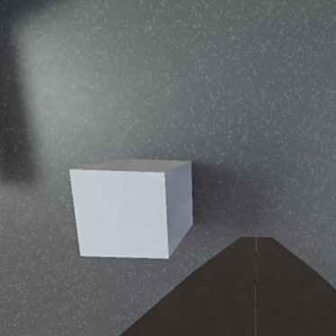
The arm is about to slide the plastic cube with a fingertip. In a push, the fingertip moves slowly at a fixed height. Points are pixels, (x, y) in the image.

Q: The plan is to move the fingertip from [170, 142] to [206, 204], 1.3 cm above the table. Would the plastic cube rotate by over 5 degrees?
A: Yes
